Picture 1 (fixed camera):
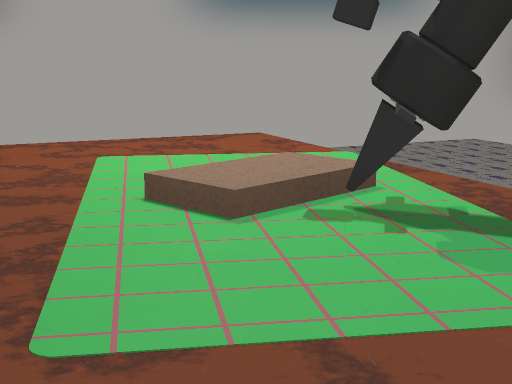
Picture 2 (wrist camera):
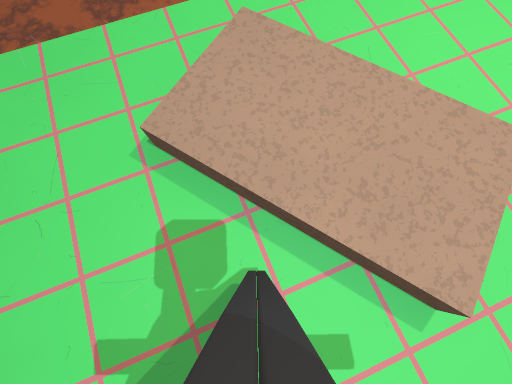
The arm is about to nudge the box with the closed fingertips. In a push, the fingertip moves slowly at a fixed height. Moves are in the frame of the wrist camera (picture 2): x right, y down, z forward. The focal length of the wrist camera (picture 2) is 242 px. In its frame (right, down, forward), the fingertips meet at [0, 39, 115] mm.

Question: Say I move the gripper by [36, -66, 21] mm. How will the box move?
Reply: It slides along with almost no turn.

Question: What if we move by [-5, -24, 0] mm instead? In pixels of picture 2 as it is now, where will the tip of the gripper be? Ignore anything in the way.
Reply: [244, 224]
